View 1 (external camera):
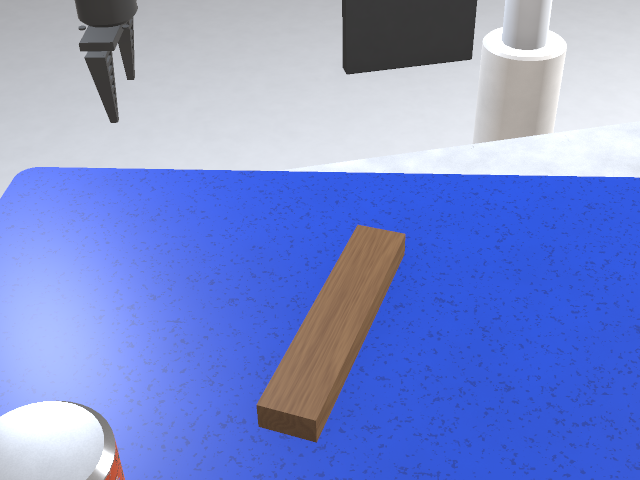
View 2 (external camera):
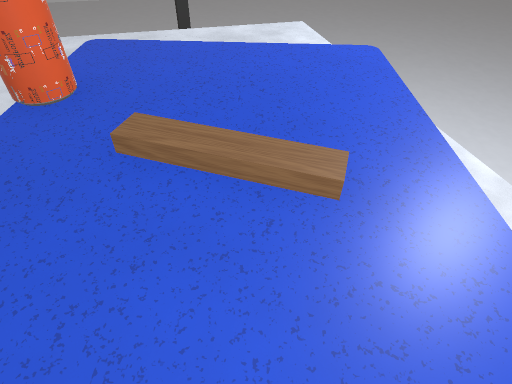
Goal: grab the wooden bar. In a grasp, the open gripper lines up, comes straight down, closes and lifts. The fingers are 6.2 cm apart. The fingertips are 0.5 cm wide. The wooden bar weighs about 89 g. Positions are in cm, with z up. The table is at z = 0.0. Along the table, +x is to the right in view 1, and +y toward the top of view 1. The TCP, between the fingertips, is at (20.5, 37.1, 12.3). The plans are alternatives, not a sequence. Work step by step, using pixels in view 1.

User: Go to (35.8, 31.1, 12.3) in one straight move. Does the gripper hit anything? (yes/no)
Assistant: Path of the gripper's tip: (123, 99) to (336, 136)
Height above the table: 12.3 cm to 12.3 cm
Nothing is in the way.
Answer: no

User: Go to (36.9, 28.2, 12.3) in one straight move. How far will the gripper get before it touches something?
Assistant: Path of the gripper's tip: (123, 99) to (354, 159)
Height above the table: 12.3 cm to 12.3 cm
Nothing is in the way.
Answer: All the way
